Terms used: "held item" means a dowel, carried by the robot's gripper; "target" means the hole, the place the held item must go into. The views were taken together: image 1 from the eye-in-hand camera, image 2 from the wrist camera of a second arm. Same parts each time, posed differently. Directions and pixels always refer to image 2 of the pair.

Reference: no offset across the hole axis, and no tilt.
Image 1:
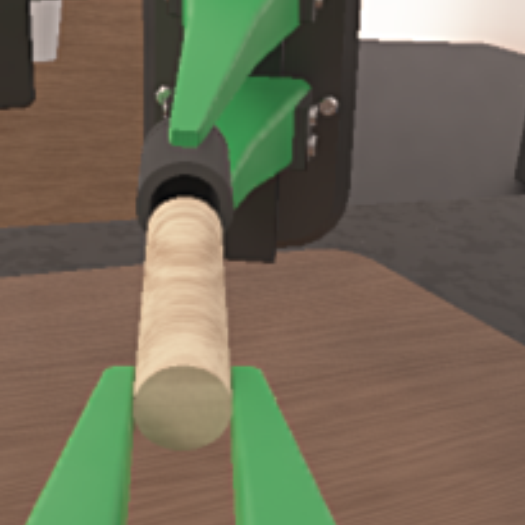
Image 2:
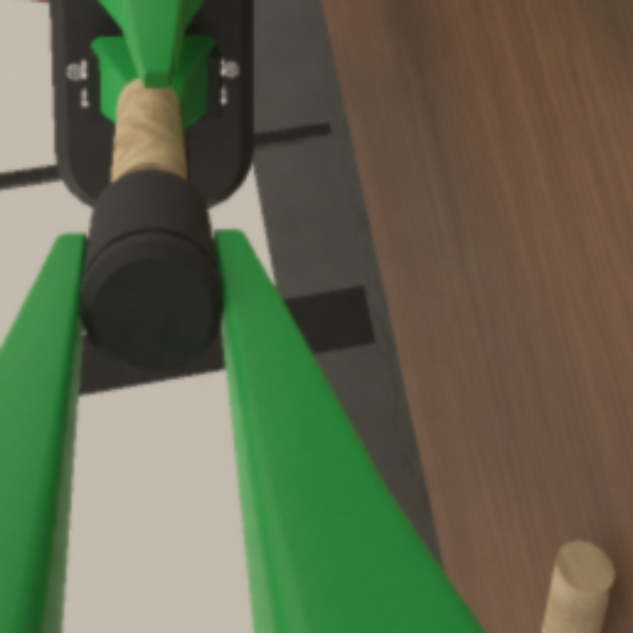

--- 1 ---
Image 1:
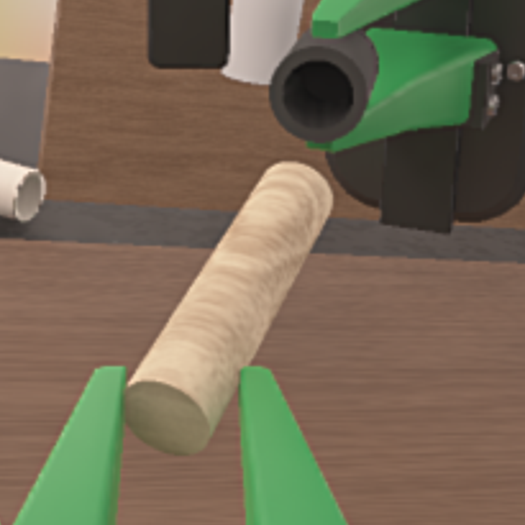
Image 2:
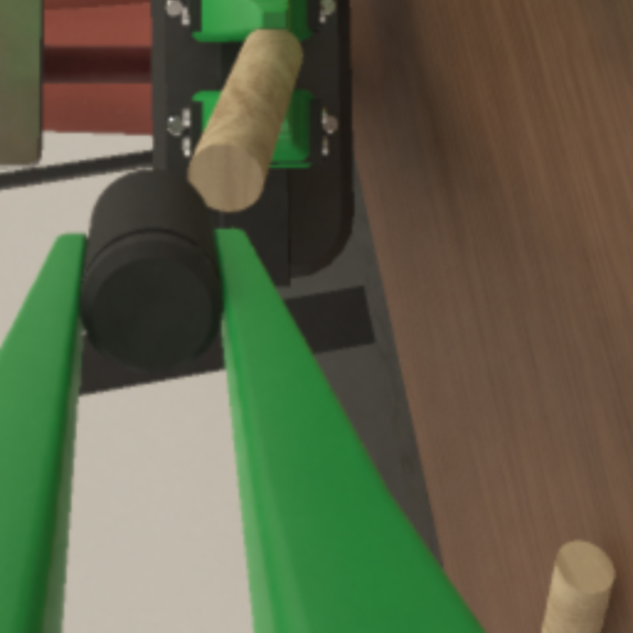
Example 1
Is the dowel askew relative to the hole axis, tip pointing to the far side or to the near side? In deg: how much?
Far side, 8.0 degrees

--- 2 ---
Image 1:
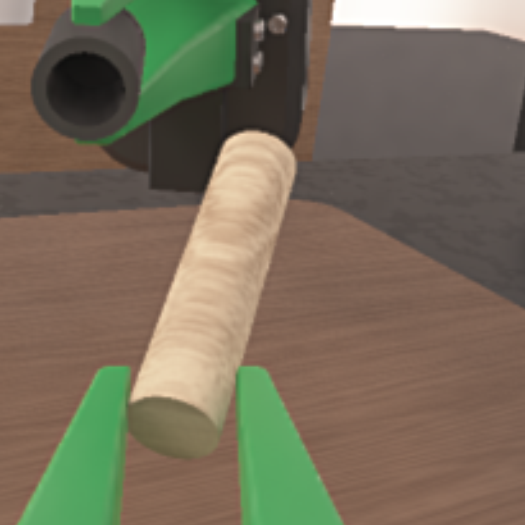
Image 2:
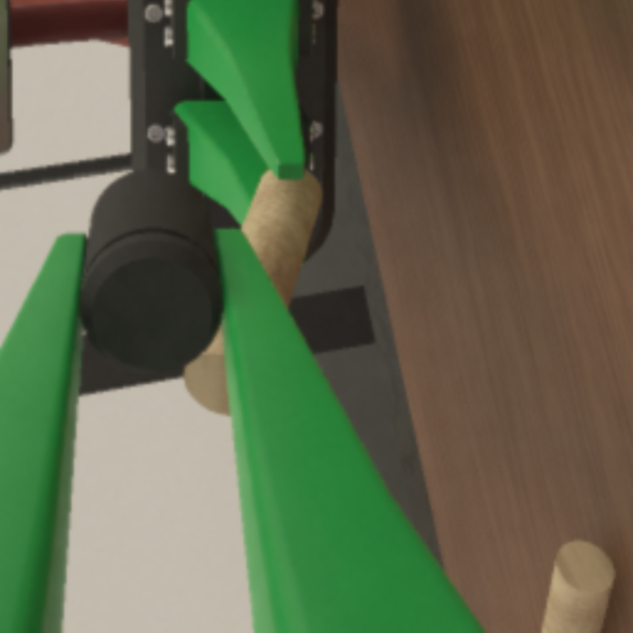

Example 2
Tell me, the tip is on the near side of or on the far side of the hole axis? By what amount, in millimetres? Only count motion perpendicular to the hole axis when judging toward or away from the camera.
Far side, 27.3 mm

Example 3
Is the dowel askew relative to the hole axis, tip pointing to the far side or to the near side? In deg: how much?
Far side, 13.8 degrees

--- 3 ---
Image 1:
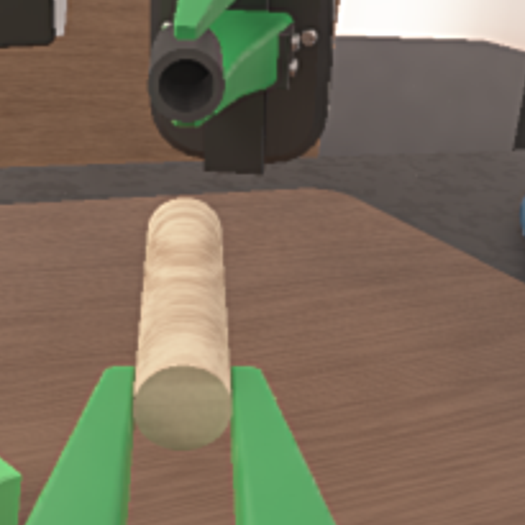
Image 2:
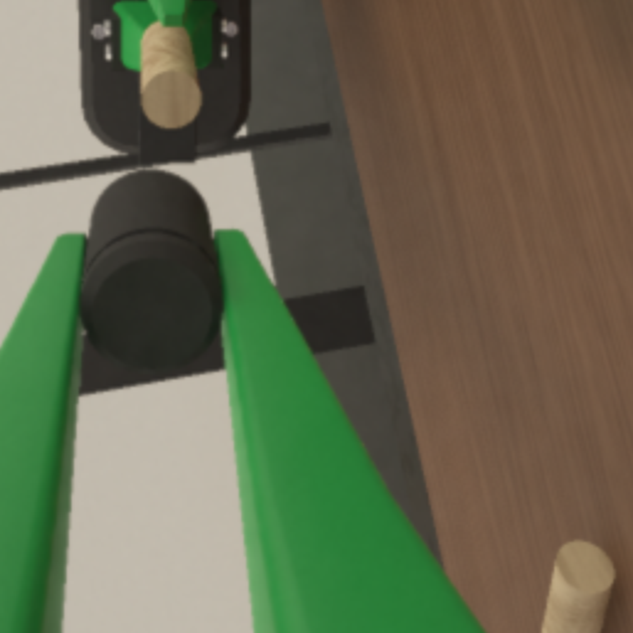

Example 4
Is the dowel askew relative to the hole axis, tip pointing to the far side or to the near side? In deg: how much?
0.0 degrees
